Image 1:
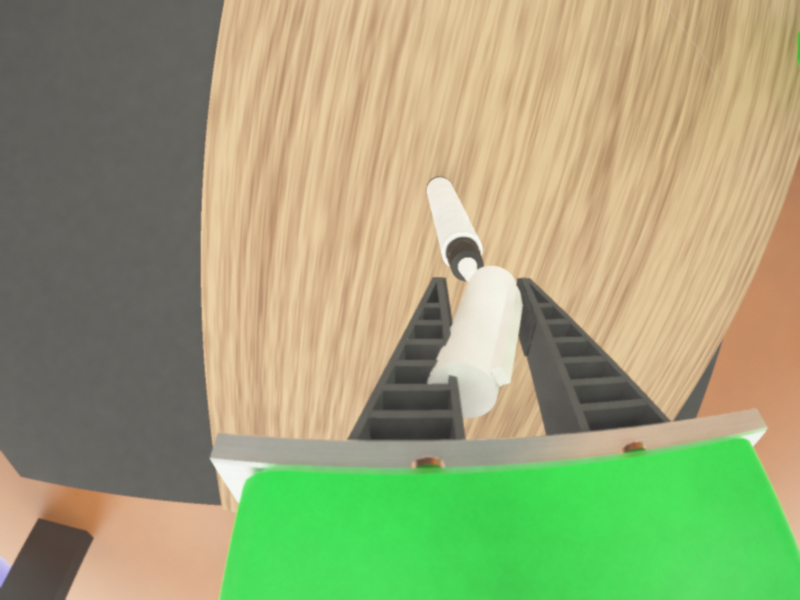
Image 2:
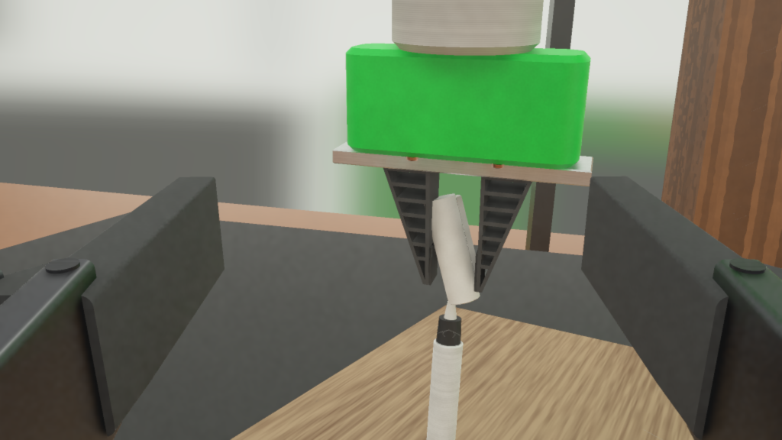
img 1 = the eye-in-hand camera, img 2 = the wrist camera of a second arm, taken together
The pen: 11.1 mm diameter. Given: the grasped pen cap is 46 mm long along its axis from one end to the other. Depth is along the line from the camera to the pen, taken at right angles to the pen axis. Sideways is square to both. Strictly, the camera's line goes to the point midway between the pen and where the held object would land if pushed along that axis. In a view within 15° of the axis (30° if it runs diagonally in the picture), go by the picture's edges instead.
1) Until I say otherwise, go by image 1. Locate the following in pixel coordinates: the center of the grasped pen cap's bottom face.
[492, 288]
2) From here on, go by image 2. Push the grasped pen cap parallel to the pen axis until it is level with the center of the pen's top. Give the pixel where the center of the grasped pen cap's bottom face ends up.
[463, 305]
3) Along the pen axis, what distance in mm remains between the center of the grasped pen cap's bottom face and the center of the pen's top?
3 mm
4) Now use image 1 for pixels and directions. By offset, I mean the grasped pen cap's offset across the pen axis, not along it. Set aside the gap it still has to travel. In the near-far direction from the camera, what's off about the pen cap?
It's too far from the camera.
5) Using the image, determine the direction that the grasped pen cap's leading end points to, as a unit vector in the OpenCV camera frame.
[0.31, -0.46, 0.83]
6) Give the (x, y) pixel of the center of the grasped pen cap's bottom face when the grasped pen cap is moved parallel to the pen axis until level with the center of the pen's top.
[491, 283]
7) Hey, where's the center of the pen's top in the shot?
[471, 276]
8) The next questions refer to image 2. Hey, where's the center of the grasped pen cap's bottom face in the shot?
[464, 299]
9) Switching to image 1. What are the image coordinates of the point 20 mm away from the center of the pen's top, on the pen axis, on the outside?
[483, 311]
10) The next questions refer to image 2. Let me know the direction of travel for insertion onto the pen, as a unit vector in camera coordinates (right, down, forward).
[-0.05, 0.98, 0.19]
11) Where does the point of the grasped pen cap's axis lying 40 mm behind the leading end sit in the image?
[442, 210]
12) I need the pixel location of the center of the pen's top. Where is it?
[451, 301]
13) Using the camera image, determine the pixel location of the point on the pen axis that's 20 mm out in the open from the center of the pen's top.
[454, 258]
